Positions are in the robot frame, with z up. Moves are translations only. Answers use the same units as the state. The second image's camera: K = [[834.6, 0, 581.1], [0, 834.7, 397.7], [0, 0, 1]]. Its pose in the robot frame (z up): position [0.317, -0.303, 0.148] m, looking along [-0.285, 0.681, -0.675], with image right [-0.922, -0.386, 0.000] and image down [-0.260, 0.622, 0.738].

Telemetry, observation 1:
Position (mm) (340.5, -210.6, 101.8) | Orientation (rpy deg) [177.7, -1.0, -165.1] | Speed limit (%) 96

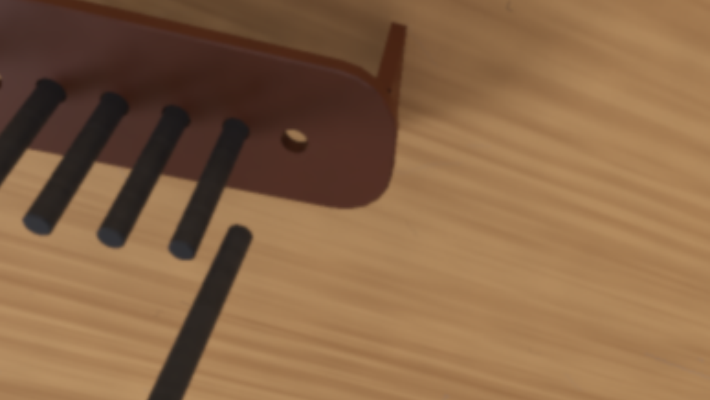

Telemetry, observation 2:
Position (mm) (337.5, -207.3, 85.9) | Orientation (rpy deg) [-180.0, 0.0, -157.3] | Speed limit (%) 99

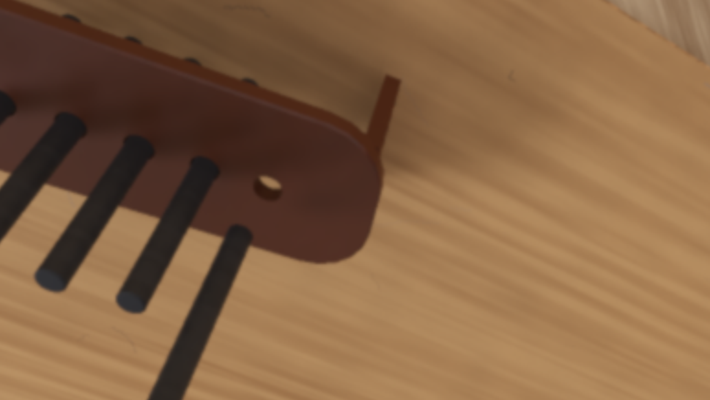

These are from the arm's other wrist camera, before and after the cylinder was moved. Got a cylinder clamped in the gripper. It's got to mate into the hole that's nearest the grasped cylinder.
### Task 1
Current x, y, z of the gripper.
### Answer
(337.5, -207.3, 85.9)

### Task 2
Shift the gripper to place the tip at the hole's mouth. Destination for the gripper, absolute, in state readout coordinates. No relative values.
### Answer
(335.7, -211.5, 78.1)

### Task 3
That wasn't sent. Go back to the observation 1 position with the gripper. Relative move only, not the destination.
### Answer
(3.0, -3.3, 15.9)
